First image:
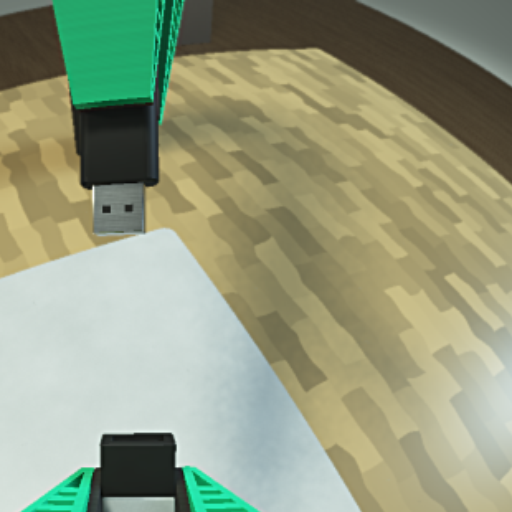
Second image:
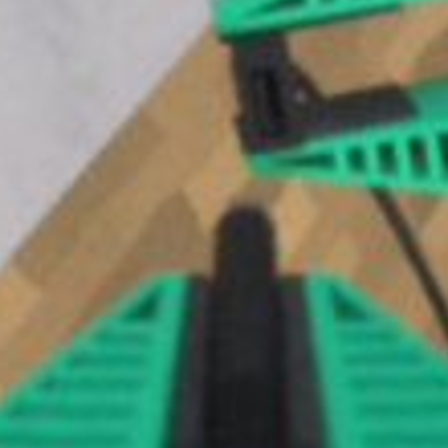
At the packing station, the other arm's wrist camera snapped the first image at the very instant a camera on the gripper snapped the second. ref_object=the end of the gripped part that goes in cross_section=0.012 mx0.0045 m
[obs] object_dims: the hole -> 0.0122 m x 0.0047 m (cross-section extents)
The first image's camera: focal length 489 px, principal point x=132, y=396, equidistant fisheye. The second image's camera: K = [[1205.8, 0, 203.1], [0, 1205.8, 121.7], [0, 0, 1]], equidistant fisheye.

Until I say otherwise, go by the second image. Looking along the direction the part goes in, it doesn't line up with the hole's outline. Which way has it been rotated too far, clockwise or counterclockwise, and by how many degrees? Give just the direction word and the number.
clockwise 10.3

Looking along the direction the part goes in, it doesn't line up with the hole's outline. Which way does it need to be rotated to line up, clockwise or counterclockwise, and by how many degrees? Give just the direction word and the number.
counterclockwise 10.3

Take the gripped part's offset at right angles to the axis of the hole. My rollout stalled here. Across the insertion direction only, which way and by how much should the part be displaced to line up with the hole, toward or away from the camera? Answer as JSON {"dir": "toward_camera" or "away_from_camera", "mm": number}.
{"dir": "toward_camera", "mm": 4}

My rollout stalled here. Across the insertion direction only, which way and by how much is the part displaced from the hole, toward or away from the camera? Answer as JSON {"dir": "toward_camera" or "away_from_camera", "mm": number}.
{"dir": "away_from_camera", "mm": 4}
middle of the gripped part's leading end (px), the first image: x=120, y=233
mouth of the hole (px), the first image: x=137, y=438
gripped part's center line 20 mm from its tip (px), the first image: x=119, y=154
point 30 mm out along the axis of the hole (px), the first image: x=136, y=309
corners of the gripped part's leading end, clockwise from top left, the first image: x=93, y=233, x=143, y=231, x=146, y=234, x=97, y=236
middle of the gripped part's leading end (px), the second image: x=245, y=239
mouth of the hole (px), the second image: x=268, y=103
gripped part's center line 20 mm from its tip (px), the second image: x=245, y=306
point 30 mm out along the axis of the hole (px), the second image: x=272, y=161
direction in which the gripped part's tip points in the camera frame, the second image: [0.03, -0.29, 0.96]
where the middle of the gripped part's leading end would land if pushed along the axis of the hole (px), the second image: x=244, y=129
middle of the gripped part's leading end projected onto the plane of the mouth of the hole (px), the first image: x=123, y=433

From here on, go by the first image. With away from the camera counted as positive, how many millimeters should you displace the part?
-5 mm

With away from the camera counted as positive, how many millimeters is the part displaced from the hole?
5 mm
